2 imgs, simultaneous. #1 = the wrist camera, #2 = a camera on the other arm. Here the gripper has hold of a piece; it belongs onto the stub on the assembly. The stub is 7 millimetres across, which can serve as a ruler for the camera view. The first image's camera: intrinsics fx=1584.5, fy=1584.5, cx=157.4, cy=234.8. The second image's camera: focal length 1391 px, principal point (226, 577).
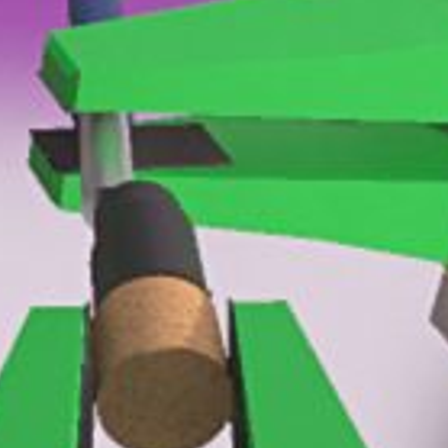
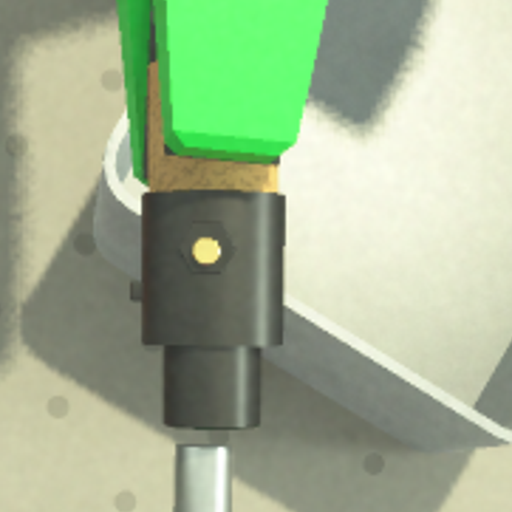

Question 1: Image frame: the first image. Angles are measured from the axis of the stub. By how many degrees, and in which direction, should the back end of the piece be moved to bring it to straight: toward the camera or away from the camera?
2°, toward the camera

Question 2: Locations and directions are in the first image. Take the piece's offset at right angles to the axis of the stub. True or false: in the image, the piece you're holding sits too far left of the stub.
False

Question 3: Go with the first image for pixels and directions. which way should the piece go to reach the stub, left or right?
left
